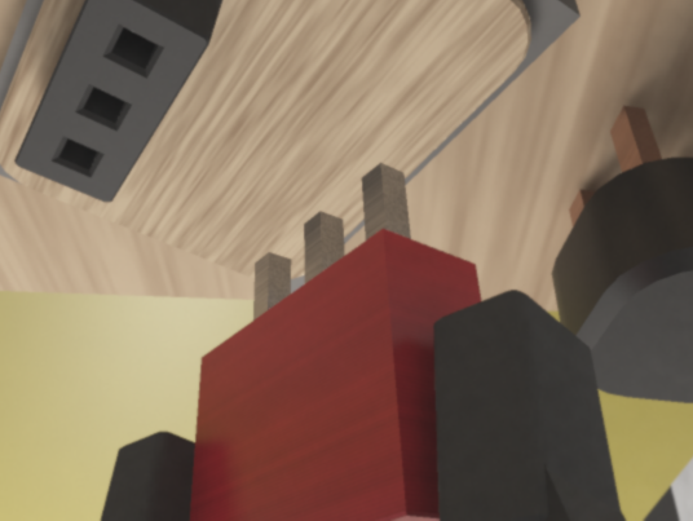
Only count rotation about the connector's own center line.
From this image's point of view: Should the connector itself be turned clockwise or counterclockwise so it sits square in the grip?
clockwise
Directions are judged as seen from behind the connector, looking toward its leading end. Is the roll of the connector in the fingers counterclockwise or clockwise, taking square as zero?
counterclockwise
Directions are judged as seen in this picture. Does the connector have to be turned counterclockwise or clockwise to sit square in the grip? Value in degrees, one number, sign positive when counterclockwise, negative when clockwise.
-11
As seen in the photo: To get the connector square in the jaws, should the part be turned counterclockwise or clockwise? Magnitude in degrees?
11 deg clockwise
